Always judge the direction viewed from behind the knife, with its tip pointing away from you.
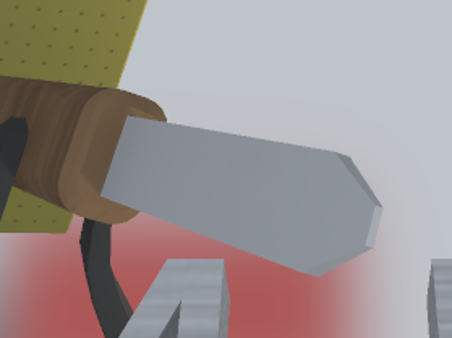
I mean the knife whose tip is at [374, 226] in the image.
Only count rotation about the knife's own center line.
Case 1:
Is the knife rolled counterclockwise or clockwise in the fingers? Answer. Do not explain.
Counterclockwise
